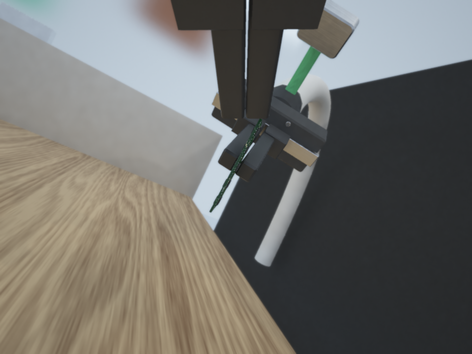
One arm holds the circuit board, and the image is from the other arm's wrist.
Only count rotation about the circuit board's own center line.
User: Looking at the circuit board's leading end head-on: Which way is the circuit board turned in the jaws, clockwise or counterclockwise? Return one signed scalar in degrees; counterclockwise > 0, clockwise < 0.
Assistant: 4
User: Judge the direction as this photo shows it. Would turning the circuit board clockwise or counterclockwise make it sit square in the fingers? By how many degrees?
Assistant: Clockwise, 4°
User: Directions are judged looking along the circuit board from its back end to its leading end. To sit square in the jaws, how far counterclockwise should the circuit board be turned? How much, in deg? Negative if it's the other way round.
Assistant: 4
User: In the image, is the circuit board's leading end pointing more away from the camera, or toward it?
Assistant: Toward
